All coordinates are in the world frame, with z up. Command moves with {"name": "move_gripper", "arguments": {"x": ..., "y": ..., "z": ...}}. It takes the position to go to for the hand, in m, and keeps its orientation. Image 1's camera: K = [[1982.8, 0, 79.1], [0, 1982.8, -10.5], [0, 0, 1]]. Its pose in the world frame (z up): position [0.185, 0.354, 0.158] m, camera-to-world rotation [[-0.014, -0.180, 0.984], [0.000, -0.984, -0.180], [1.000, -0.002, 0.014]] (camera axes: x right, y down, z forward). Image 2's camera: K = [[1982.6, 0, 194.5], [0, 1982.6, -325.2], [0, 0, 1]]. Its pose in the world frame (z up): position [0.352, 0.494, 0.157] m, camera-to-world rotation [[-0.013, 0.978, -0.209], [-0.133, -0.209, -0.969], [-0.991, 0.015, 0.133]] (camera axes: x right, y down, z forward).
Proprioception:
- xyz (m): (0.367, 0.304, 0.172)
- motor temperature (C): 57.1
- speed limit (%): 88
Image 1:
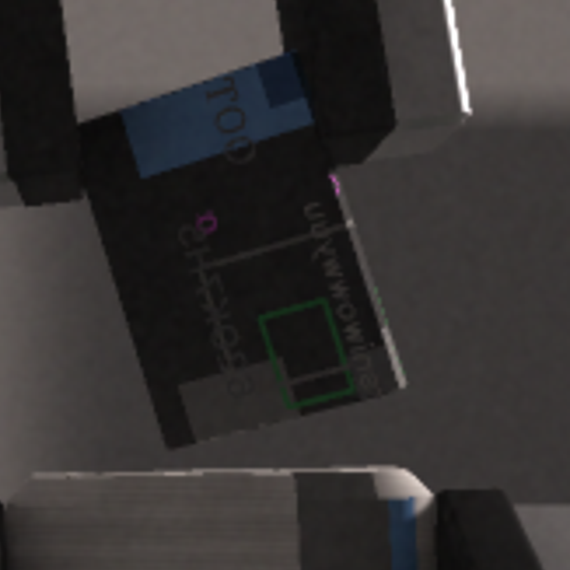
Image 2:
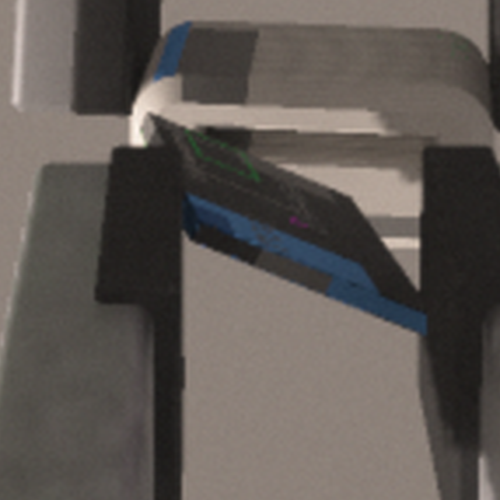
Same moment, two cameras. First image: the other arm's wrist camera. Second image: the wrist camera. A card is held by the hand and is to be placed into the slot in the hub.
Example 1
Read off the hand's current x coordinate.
0.367 m
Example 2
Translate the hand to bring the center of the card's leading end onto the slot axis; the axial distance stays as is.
{"name": "move_gripper", "arguments": {"x": 0.367, "y": 0.304, "z": 0.165}}
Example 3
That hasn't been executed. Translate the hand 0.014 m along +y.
{"name": "move_gripper", "arguments": {"x": 0.367, "y": 0.318, "z": 0.172}}
